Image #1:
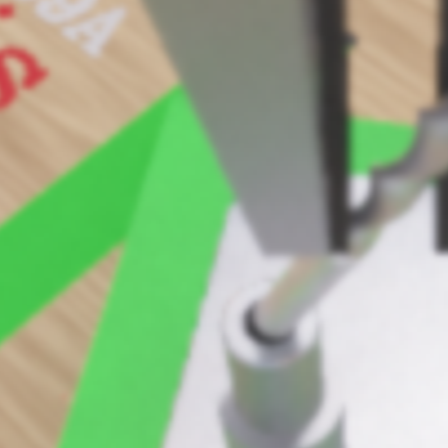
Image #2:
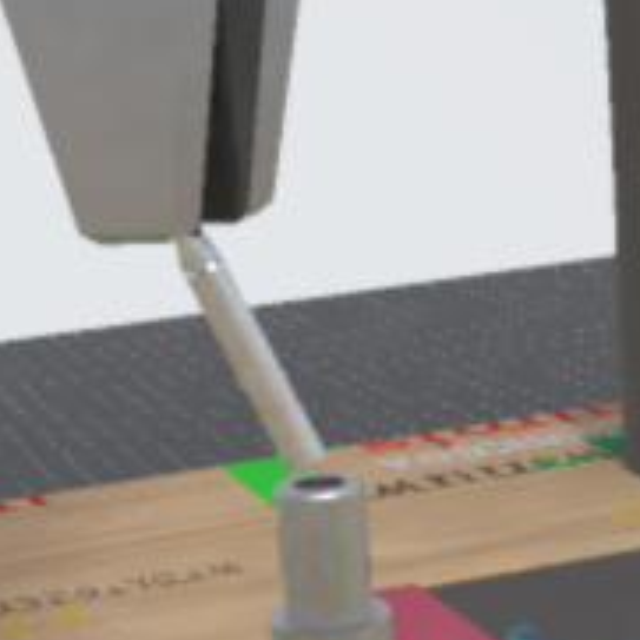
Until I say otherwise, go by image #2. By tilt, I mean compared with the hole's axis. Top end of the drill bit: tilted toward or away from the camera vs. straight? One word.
toward

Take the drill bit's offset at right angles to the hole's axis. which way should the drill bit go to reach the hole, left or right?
right

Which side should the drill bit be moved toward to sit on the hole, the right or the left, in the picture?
right

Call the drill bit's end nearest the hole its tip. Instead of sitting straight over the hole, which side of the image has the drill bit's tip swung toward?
Right

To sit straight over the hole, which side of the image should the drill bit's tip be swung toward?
Left
